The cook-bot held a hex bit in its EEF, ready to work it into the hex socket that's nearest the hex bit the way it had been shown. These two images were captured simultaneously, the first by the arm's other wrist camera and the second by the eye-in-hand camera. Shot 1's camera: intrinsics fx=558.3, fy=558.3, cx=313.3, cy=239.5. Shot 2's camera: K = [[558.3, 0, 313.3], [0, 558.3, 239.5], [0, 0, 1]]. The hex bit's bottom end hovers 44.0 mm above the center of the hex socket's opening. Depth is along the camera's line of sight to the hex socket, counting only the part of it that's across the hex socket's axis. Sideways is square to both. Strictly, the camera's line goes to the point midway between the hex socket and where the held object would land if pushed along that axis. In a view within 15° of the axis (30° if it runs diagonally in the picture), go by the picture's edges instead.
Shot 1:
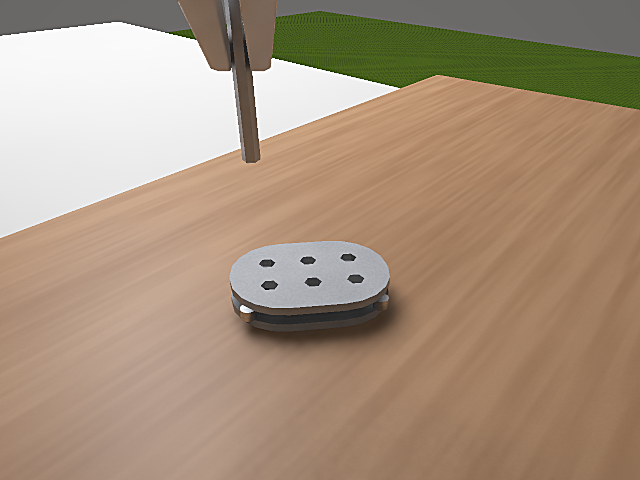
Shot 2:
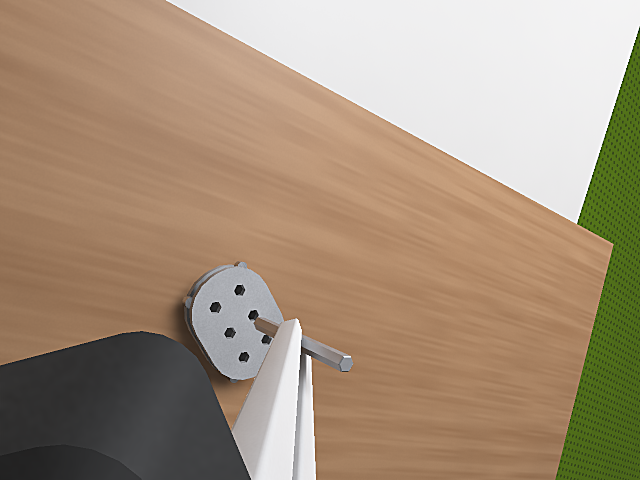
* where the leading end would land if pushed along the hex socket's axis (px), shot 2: [212, 301]
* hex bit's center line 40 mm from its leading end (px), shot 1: [236, 13]
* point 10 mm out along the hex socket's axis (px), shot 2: [225, 312]
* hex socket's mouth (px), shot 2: [215, 307]
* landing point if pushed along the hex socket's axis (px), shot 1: [258, 285]
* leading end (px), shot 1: [251, 160]
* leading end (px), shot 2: [259, 323]
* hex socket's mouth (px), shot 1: [269, 285]
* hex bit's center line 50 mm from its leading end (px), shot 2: [331, 356]
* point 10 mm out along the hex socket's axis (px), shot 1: [268, 259]

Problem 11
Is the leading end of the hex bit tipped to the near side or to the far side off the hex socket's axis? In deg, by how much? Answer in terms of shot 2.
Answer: far side, 3 deg

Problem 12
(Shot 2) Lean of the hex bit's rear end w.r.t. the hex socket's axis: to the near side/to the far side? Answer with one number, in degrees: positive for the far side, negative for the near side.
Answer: -3
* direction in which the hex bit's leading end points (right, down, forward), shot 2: [-0.52, -0.08, 0.85]

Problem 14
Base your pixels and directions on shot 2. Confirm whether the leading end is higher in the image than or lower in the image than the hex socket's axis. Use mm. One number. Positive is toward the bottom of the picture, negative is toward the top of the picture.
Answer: -2.0

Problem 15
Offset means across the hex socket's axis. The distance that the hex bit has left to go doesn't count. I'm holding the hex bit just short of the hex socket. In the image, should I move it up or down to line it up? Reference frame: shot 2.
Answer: down

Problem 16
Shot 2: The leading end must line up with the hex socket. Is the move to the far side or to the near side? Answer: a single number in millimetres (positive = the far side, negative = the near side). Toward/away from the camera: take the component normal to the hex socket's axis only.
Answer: +2.9

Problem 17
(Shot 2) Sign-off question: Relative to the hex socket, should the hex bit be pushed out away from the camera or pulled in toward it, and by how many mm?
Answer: Out away from the camera, 2.9 mm
